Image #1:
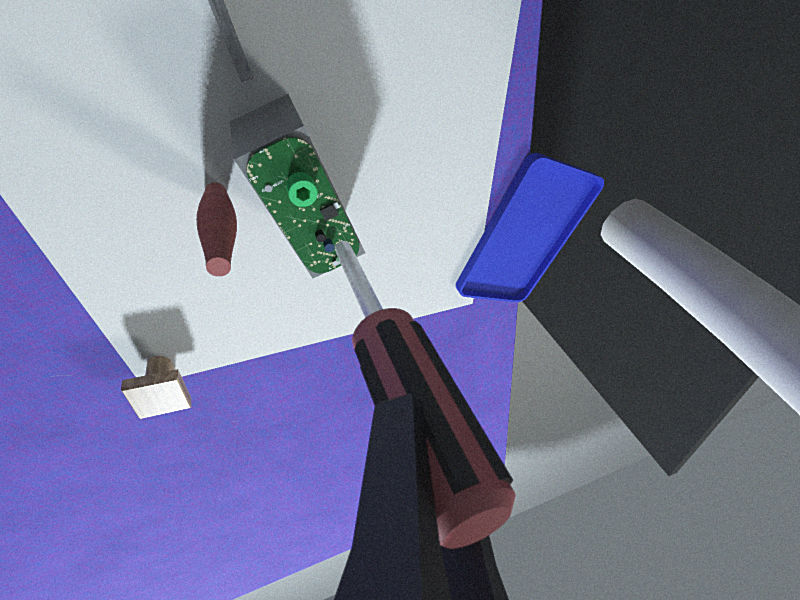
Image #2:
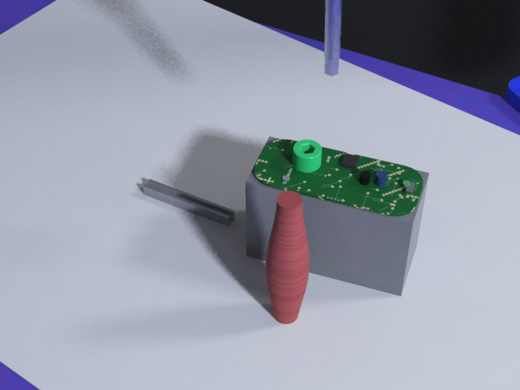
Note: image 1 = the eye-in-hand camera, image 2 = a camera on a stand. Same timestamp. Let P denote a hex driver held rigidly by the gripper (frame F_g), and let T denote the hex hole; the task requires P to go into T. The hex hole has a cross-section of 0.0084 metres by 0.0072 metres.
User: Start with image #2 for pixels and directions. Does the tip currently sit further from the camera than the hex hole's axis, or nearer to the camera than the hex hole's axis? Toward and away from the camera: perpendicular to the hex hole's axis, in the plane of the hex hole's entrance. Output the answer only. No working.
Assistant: further
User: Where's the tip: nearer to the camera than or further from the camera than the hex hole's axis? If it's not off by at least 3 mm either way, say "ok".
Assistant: further
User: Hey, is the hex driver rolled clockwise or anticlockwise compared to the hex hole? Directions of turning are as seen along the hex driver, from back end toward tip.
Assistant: anticlockwise
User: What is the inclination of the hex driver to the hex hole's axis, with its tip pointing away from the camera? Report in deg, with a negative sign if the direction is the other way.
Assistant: -2
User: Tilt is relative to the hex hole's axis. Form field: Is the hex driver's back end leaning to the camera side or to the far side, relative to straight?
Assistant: The back end leans 2° to the far side.
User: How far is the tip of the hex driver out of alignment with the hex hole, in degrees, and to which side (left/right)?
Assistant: 2 degrees, right
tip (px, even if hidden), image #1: (342, 247)
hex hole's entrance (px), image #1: (303, 193)
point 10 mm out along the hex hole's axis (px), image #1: (306, 202)
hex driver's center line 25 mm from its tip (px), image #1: (355, 275)
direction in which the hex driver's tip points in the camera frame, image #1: [-0.34, -0.61, 0.72]
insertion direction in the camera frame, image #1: [-0.32, -0.65, 0.69]
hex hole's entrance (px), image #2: (307, 148)
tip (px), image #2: (331, 72)
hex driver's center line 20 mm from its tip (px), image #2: (332, 39)
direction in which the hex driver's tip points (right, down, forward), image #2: [0.03, 0.74, 0.67]
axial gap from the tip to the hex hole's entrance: 48.0 mm
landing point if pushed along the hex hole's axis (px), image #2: (326, 143)
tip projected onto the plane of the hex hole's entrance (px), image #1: (322, 200)
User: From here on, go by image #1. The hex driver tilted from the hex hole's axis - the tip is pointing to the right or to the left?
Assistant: left
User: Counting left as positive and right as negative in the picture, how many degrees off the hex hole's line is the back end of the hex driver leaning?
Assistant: -2°
